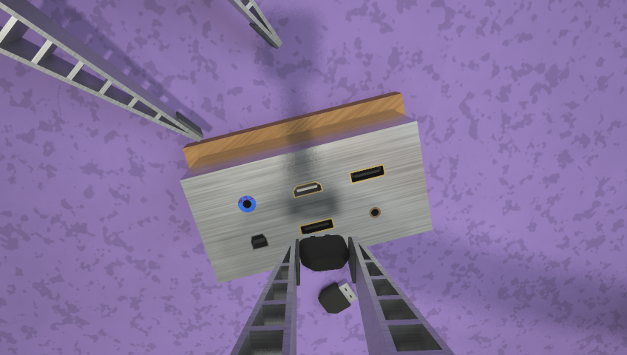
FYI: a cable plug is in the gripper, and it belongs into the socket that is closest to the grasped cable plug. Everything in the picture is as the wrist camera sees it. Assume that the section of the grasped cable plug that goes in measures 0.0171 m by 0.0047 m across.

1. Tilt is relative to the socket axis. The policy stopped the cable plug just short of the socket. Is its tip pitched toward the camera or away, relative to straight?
Its tip is pitched toward the camera.

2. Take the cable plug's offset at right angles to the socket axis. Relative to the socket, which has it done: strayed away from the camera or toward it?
toward

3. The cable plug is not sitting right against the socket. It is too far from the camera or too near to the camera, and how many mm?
Too near to the camera, by 1 mm.

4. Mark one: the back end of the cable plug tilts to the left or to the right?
right

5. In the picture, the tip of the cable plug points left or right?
left

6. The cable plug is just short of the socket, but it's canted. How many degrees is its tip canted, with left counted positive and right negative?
+3.2°

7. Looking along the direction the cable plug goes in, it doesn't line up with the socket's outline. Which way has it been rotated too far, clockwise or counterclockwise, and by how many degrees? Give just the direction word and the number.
clockwise 11.2

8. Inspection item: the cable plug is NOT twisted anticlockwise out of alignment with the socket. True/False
True
